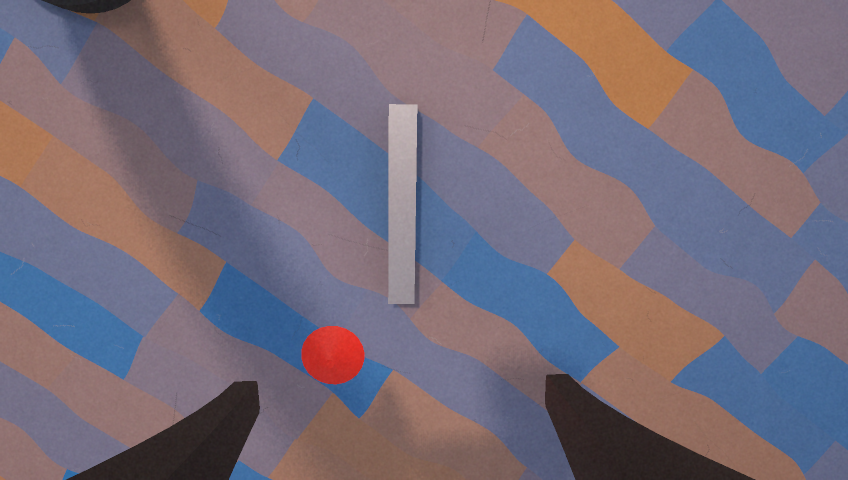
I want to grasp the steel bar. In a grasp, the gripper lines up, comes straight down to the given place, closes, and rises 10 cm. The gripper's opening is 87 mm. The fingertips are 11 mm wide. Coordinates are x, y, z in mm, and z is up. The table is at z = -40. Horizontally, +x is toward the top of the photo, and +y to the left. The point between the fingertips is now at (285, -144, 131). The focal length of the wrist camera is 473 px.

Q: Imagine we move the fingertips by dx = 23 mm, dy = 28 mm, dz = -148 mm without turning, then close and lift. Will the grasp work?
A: No

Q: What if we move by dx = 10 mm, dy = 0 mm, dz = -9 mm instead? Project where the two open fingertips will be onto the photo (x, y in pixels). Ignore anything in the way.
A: (265, 351) and (539, 346)

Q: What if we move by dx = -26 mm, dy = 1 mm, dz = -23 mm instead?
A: (280, 428) and (520, 422)

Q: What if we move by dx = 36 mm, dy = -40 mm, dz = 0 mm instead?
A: (388, 278) and (687, 273)

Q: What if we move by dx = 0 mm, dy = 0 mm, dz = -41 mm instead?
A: (292, 339) and (516, 335)

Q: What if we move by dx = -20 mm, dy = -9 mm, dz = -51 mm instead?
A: (321, 373) and (529, 368)

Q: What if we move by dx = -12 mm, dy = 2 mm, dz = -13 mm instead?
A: (267, 409) and (527, 402)

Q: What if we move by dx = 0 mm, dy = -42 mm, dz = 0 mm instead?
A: (399, 393) and (682, 387)
